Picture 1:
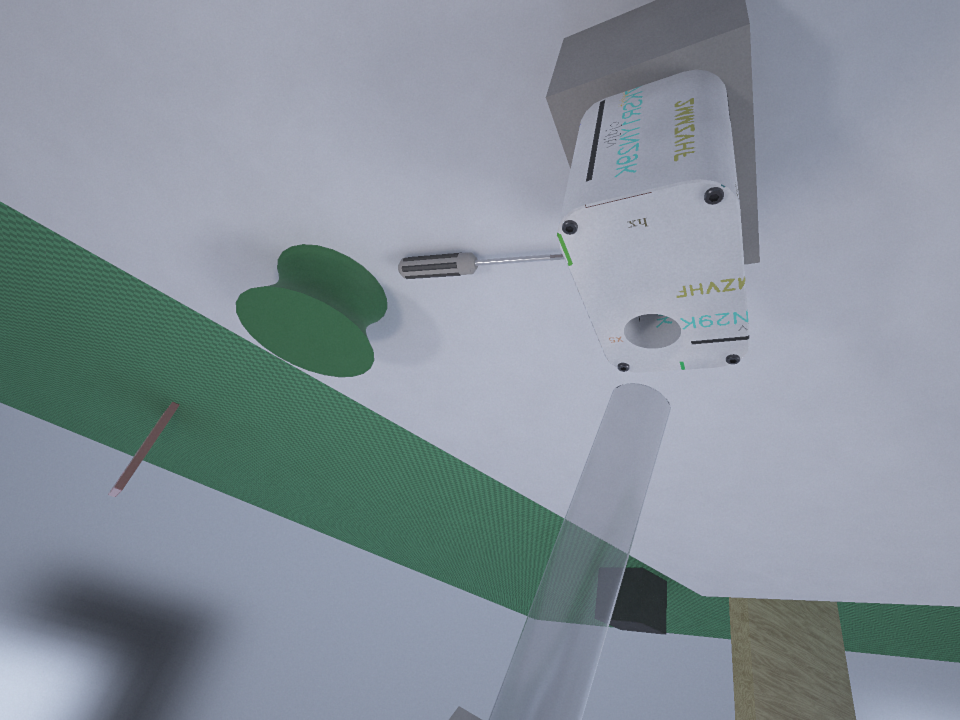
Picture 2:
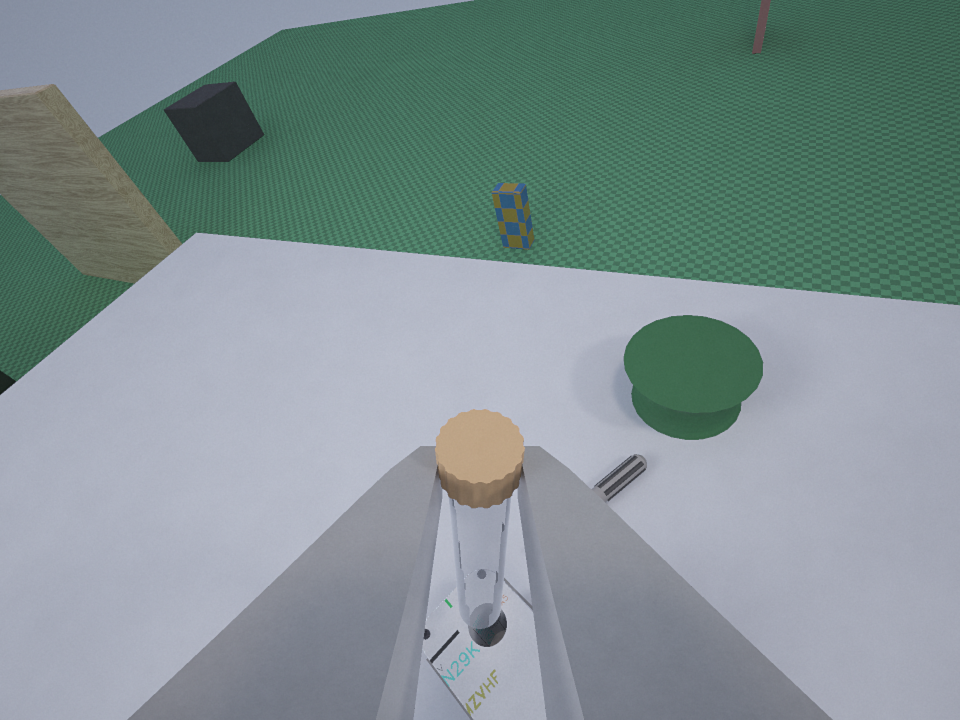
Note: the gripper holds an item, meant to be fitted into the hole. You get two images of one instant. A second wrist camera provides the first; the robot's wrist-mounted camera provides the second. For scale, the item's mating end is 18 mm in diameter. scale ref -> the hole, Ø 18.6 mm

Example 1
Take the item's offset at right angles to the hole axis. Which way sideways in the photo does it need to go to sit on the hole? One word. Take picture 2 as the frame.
left
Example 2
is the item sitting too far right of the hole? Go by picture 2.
yes
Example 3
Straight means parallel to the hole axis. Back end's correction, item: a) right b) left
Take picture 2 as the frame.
b
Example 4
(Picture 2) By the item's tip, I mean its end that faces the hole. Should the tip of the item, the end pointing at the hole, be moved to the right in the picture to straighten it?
Yes
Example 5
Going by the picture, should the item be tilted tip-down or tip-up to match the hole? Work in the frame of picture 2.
tip-up
